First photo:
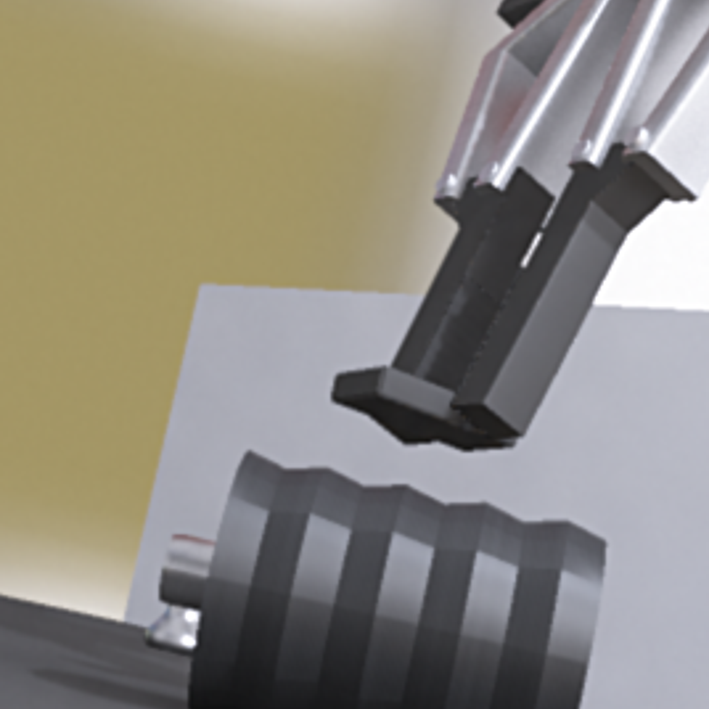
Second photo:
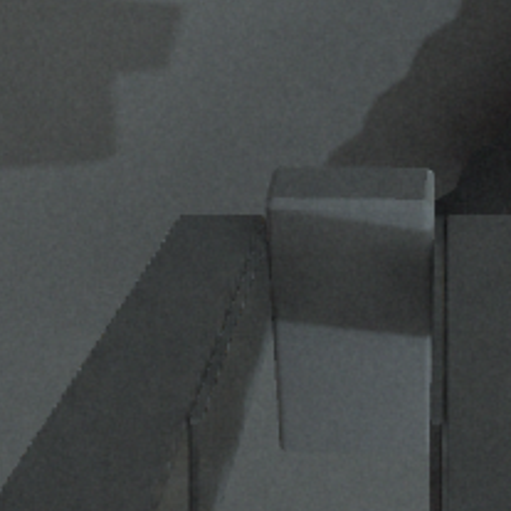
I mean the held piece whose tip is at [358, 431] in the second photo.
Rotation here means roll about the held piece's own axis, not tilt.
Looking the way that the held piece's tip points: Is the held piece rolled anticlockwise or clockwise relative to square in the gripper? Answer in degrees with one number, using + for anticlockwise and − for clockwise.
-0.9
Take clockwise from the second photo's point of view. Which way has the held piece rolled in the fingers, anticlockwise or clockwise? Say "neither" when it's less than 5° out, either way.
neither
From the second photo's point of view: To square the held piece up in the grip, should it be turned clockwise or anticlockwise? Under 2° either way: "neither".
neither
